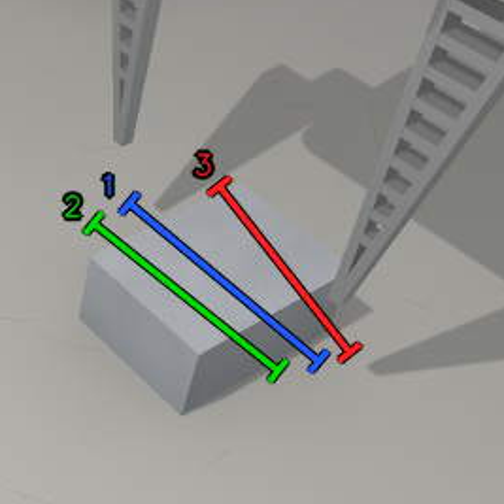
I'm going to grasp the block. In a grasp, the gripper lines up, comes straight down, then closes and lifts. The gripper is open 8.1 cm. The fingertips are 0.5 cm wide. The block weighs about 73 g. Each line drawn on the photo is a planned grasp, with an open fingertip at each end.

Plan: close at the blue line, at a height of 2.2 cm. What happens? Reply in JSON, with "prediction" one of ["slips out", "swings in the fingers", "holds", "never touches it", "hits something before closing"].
{"prediction": "holds"}
